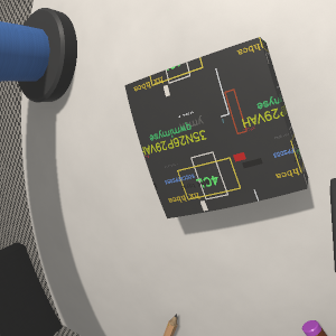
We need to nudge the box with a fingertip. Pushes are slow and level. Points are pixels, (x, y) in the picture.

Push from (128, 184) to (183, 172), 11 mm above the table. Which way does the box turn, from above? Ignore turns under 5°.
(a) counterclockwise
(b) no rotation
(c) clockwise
a
